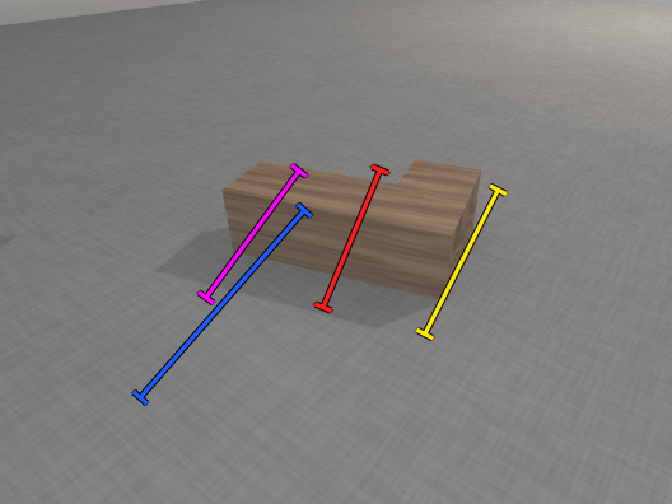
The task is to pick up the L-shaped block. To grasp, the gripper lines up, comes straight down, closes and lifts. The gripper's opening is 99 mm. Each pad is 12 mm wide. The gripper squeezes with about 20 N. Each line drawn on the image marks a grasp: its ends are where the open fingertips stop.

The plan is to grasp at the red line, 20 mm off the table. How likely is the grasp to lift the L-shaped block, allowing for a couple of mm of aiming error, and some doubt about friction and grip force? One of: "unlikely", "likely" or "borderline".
likely
